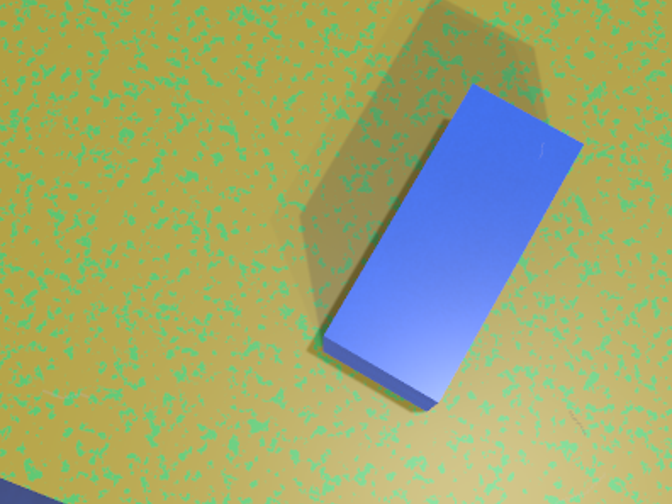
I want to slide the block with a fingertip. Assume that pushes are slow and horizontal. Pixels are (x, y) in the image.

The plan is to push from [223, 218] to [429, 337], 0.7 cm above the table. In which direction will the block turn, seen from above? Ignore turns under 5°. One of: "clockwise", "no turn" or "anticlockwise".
anticlockwise
